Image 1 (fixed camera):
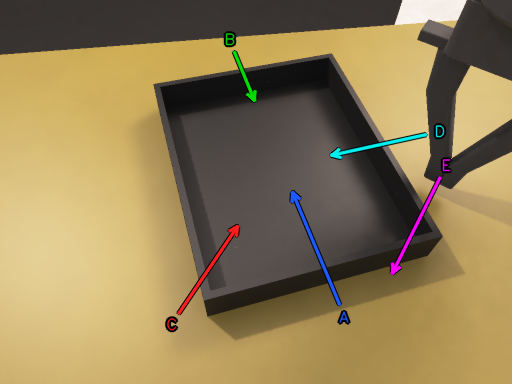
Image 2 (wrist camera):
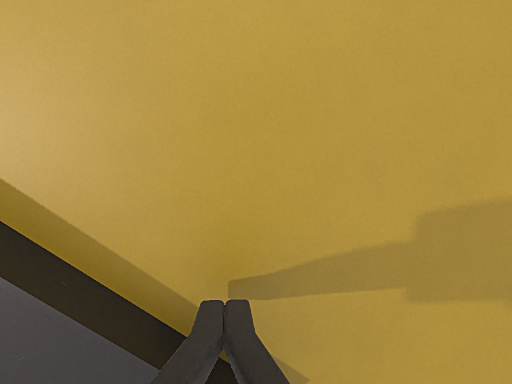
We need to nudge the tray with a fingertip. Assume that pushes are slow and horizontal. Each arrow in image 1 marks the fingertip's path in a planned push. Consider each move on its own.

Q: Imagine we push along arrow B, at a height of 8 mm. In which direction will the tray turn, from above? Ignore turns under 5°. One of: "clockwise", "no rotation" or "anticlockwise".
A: no rotation

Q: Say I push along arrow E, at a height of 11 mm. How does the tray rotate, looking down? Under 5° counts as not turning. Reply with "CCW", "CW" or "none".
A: CW
